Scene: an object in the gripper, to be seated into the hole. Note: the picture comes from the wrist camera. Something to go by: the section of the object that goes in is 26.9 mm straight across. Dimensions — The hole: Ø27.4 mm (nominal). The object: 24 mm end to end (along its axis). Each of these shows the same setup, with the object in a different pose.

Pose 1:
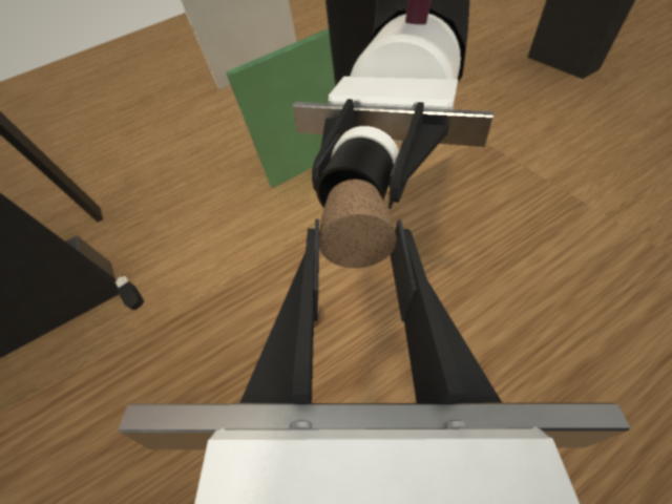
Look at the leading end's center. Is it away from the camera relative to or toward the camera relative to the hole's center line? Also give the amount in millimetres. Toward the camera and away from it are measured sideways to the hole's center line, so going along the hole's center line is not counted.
Toward, 4 mm

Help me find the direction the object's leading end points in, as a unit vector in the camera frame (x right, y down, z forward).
[-0.01, -0.74, 0.67]

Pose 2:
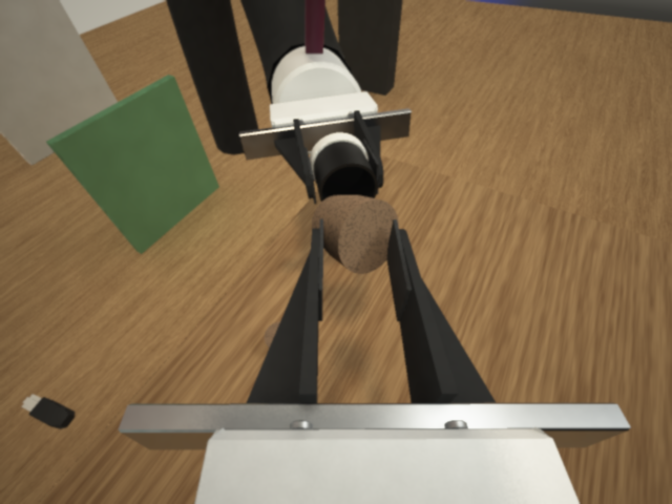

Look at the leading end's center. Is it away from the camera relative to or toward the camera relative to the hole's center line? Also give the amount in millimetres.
Toward, 8 mm

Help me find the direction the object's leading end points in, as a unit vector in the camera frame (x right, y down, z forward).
[-0.54, -0.33, 0.77]
